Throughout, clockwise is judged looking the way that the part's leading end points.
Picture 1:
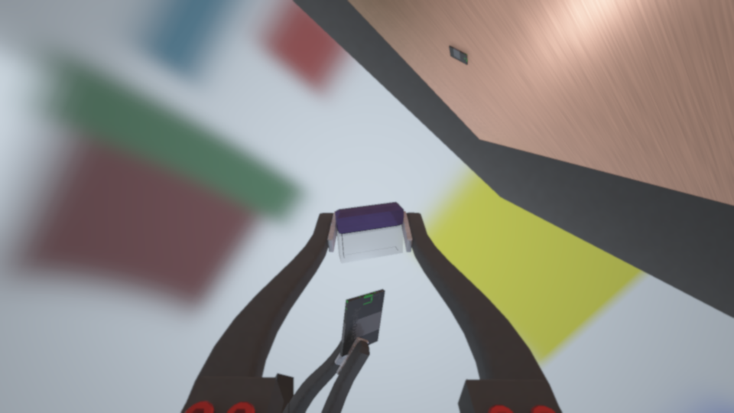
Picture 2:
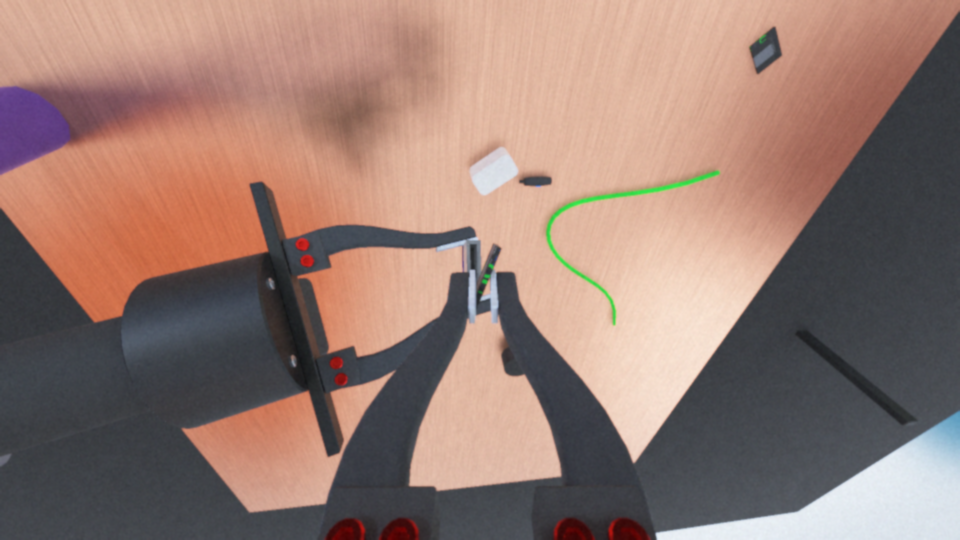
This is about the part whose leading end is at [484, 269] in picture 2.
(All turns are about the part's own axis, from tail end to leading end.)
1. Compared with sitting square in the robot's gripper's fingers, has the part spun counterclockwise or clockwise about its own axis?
clockwise

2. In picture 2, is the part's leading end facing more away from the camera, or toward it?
away

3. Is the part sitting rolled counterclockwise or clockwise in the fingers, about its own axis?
clockwise
